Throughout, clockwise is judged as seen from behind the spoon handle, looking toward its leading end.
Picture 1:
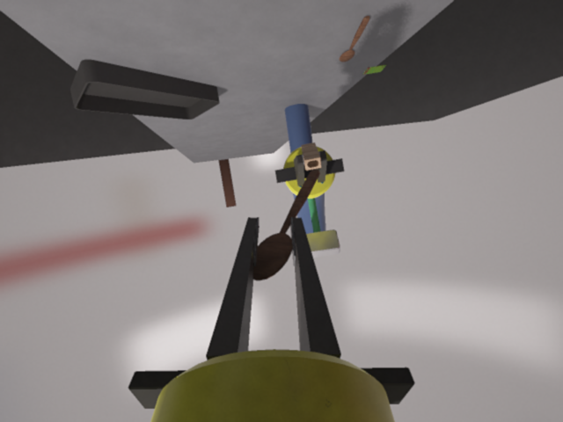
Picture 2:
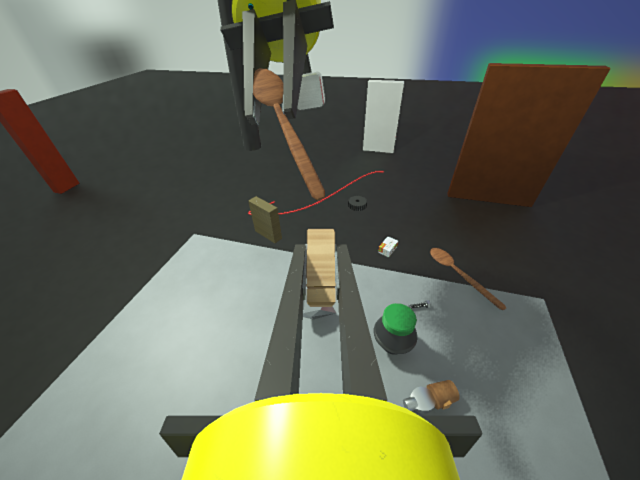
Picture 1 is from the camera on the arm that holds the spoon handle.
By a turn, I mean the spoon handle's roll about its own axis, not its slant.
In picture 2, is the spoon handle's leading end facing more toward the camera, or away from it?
toward
